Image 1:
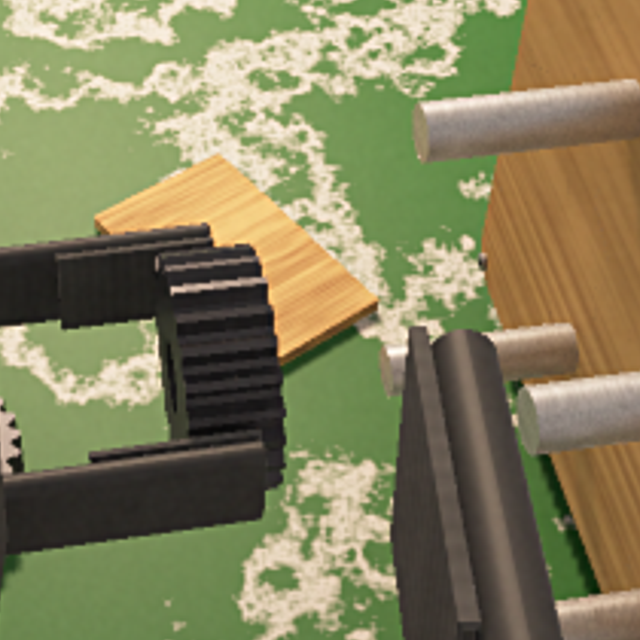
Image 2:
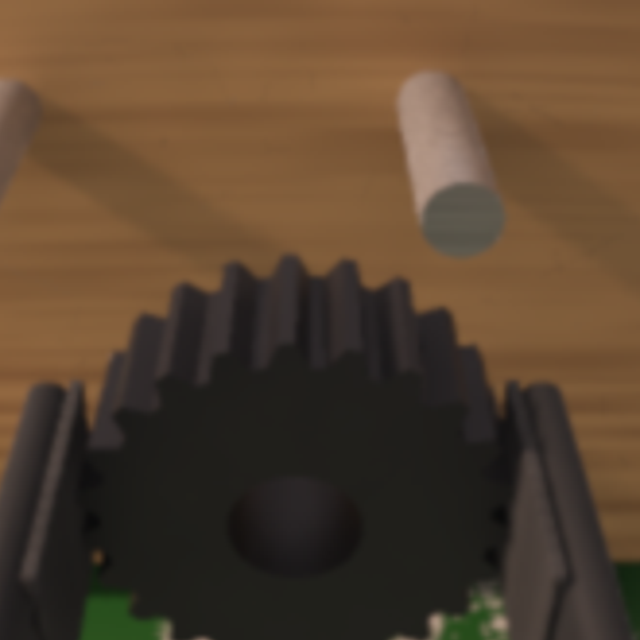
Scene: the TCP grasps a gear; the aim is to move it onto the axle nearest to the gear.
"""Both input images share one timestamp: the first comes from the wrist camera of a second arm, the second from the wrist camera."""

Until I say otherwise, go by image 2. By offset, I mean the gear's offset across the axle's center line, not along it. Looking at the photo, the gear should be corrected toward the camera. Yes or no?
Yes
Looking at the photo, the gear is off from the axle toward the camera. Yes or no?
No
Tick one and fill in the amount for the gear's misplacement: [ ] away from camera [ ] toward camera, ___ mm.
Away from camera, 1.0 mm
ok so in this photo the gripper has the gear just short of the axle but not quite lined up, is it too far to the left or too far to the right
too far to the left
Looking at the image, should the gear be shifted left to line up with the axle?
No
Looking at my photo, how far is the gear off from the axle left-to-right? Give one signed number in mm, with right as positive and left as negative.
-22.3 mm
